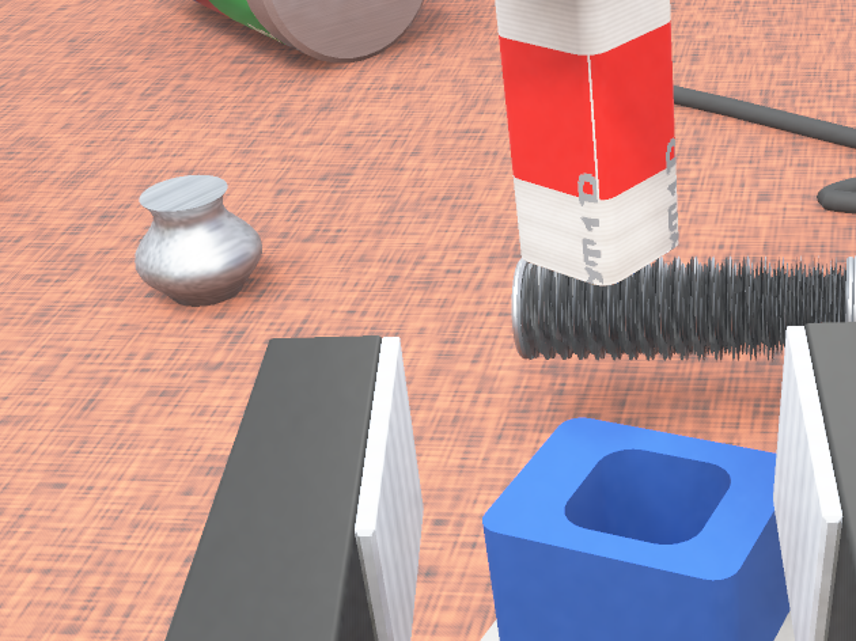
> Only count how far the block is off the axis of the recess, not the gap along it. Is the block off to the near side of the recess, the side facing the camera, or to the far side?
near
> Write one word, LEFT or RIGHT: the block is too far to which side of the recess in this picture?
LEFT
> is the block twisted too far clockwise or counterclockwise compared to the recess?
clockwise
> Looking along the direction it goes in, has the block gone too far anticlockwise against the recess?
No
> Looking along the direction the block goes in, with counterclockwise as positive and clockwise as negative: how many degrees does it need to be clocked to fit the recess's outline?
16°
